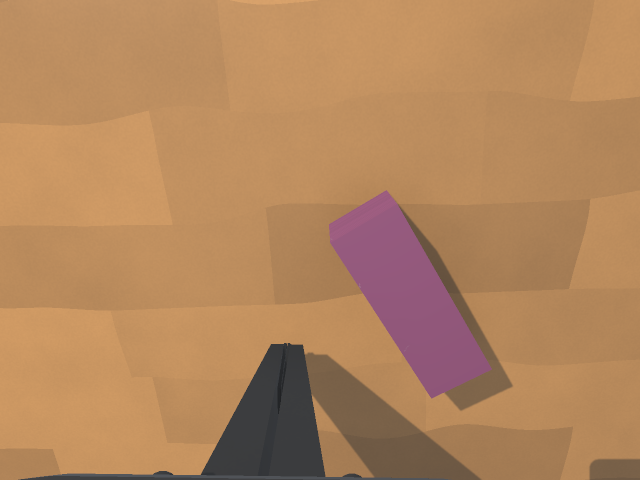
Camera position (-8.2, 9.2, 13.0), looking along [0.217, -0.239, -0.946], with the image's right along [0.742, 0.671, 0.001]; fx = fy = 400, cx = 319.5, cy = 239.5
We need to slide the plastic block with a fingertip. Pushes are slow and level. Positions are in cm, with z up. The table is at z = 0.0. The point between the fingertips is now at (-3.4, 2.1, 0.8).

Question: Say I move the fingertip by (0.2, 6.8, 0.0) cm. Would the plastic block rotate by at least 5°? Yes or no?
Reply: Yes

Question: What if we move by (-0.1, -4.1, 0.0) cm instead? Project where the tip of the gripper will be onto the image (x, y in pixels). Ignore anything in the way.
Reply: (214, 420)

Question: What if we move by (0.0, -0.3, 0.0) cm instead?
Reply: (281, 360)
